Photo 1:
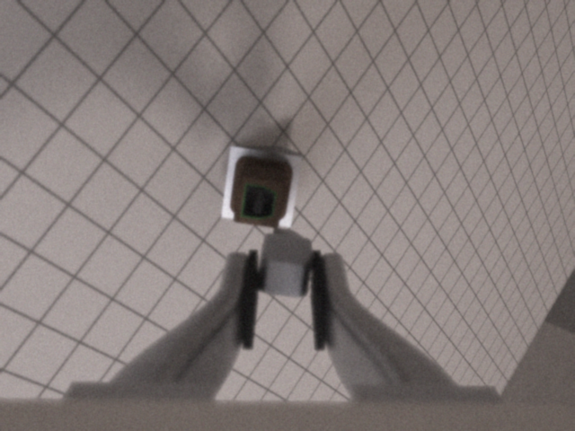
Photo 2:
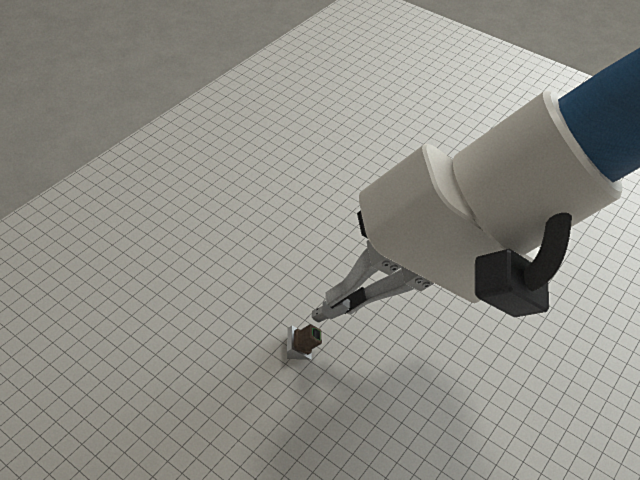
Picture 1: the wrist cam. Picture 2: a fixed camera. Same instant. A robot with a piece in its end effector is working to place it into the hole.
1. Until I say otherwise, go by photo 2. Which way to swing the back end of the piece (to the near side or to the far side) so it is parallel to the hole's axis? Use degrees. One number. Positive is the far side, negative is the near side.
+3
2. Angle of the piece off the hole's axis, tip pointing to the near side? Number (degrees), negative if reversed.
-3
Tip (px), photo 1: (286, 244)
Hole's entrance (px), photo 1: (259, 202)
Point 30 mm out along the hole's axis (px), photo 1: (253, 242)
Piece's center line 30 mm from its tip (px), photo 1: (284, 279)
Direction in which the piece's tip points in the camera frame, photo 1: [0.01, -0.18, 0.98]
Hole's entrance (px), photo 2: (316, 333)
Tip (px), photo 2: (315, 316)
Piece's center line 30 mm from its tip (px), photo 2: (345, 302)
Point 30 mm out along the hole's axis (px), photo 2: (345, 315)
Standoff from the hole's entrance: 7 mm
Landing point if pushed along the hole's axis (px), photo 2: (308, 320)
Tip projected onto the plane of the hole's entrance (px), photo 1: (286, 235)
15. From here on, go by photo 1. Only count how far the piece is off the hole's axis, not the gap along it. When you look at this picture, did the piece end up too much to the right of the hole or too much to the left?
right
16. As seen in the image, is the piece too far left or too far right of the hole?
Too far right
